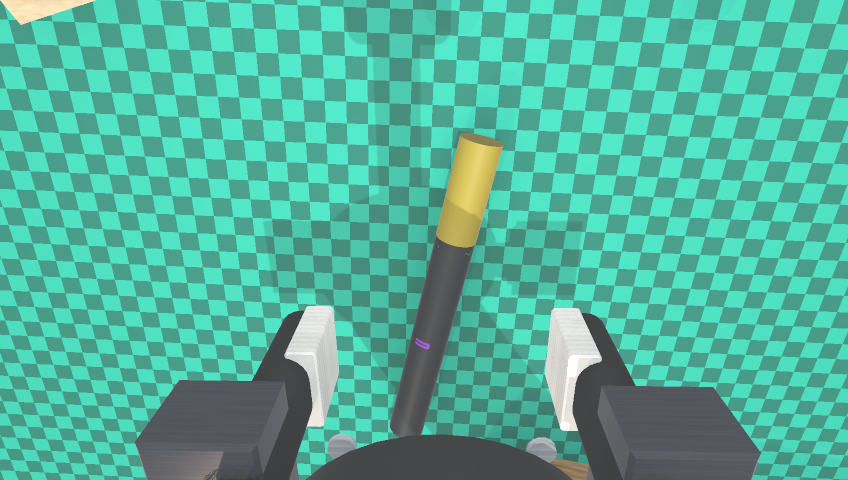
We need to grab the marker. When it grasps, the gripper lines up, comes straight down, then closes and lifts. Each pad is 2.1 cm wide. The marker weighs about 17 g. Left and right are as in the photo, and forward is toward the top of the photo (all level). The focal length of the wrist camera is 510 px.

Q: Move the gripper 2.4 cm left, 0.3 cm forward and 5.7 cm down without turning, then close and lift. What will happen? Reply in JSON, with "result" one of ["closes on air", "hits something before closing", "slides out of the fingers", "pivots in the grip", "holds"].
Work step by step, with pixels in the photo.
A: Open fingertips: (303, 249) and (461, 250)
Their height above the table: 0.9 cm
Way in: a finger hits the marker at (463, 230).
Answer: {"result": "hits something before closing"}
